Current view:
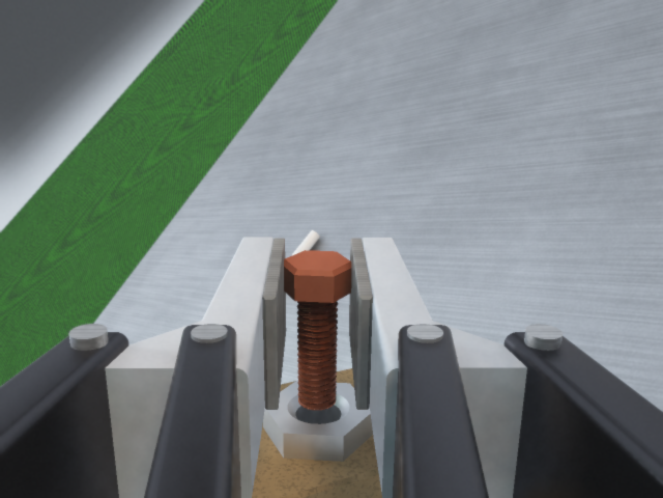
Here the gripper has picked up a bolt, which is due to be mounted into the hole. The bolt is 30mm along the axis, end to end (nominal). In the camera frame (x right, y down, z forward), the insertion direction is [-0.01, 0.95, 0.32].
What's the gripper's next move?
It's lined up and straight, so push it straight in.

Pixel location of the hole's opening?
(318, 406)

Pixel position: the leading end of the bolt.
(317, 400)

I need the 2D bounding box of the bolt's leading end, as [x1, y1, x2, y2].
[298, 390, 335, 411]

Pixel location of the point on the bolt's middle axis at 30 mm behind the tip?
(317, 261)

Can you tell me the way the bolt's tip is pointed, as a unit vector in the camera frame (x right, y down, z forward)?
[-0.01, 0.95, 0.32]

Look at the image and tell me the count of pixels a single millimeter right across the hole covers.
4.9

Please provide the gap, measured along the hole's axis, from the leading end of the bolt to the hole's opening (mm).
2 mm

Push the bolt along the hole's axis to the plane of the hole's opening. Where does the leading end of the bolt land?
(317, 407)

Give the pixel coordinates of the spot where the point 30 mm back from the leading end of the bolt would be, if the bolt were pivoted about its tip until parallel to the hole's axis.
(317, 261)
